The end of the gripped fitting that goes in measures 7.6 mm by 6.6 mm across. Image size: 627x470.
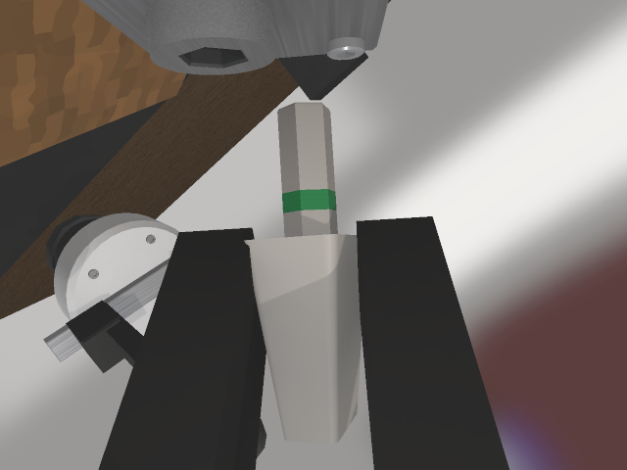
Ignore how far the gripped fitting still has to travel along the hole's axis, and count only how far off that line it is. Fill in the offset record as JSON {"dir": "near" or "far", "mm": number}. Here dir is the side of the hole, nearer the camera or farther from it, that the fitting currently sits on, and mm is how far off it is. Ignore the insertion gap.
{"dir": "far", "mm": 3.8}
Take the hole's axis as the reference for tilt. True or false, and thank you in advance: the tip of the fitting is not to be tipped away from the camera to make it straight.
True
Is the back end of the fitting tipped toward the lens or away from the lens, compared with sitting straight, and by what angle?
Toward the lens, 5.7°
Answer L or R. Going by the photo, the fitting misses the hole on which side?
R
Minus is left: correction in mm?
-11.5 mm
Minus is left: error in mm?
11.5 mm
